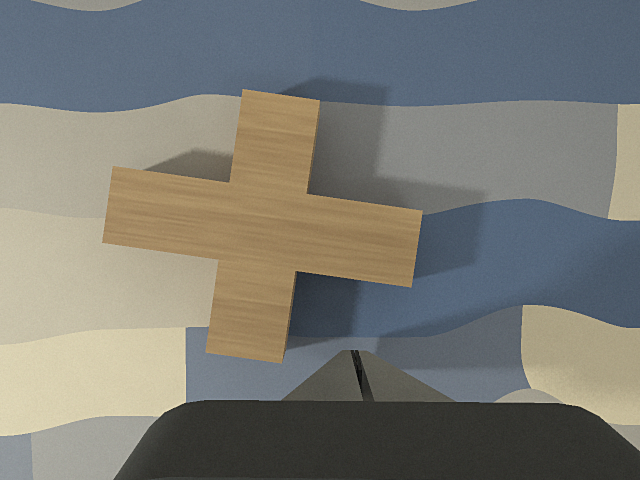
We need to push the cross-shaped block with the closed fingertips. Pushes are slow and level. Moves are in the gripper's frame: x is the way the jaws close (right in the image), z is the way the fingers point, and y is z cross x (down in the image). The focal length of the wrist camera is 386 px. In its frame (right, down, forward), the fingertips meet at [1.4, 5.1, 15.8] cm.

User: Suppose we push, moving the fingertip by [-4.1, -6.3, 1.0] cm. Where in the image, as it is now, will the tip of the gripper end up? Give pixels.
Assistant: [254, 207]

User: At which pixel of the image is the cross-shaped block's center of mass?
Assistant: [265, 227]

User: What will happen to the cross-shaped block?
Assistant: It slides along with almost no turn.
